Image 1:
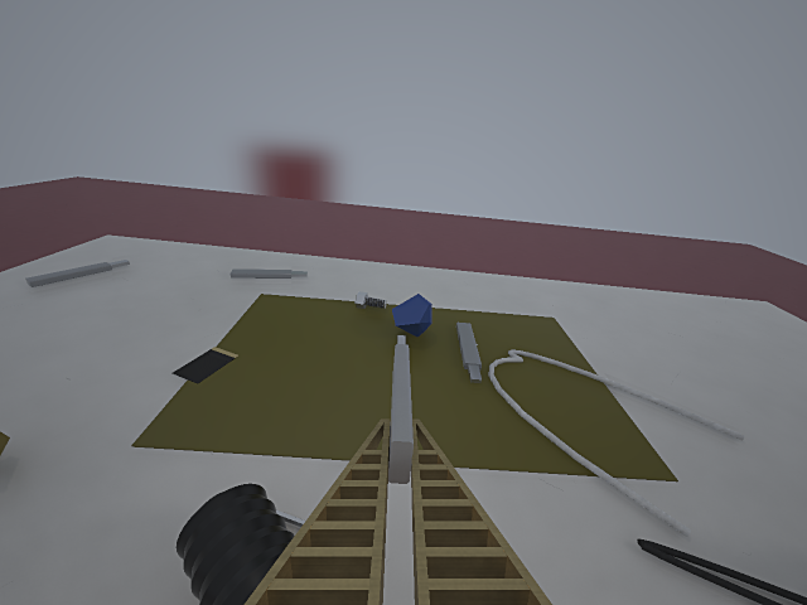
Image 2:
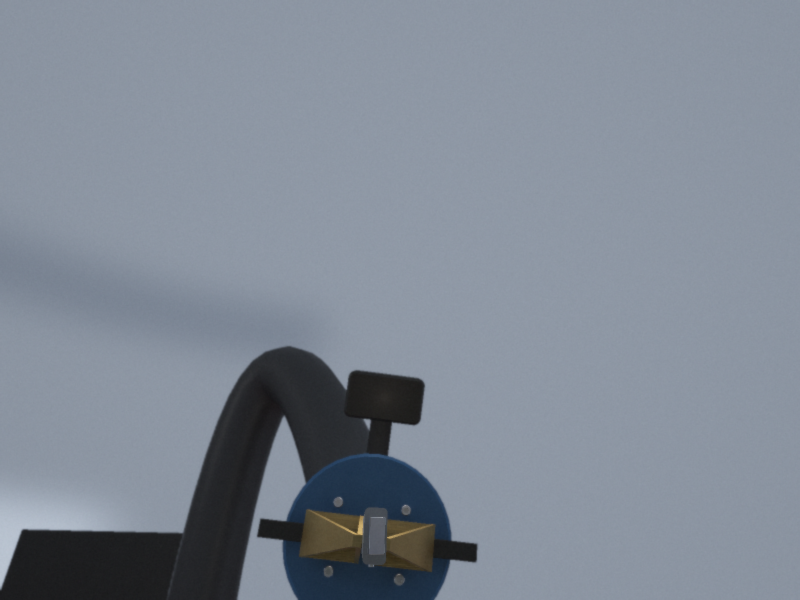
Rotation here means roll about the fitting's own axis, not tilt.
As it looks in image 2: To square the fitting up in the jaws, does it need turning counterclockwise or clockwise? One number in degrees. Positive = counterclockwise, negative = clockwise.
-5
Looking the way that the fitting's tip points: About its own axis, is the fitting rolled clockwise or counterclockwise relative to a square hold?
Clockwise
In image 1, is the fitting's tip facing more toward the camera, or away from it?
Away
